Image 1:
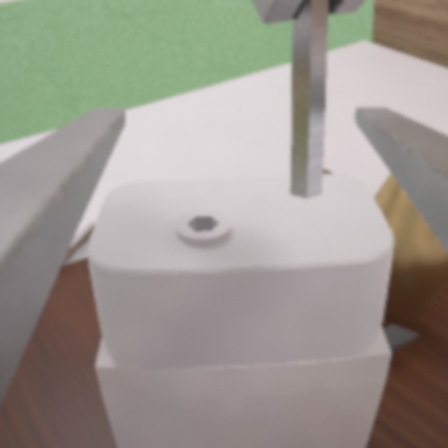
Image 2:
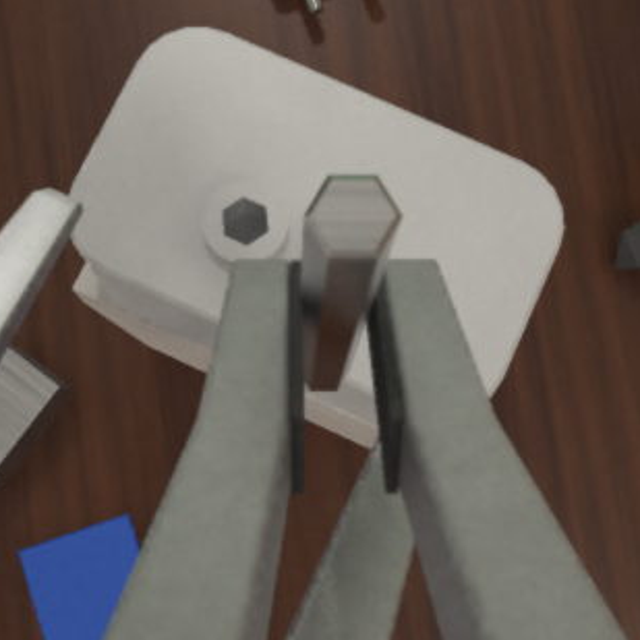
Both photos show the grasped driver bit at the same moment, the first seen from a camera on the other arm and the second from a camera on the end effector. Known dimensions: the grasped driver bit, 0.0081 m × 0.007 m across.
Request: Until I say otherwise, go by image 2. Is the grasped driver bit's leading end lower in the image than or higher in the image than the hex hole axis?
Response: lower
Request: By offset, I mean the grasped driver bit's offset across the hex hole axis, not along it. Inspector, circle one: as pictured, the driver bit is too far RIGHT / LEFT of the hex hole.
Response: Right
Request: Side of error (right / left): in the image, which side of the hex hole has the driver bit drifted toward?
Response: Right
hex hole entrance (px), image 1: (203, 223)
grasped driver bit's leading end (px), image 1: (305, 191)
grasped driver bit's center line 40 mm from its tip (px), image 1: (309, 14)
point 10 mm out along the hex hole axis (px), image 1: (201, 191)
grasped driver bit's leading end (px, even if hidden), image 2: (323, 368)
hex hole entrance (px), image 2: (245, 221)
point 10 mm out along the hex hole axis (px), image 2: (242, 204)
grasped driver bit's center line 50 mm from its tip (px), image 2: (337, 297)
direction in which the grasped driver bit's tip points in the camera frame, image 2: [0.00, 0.20, 0.98]
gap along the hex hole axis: 20.7 mm
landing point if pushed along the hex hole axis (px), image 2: (319, 387)
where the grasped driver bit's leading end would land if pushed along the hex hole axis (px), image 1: (301, 264)
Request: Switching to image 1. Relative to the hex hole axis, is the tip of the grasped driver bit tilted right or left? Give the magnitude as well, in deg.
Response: 0 degrees
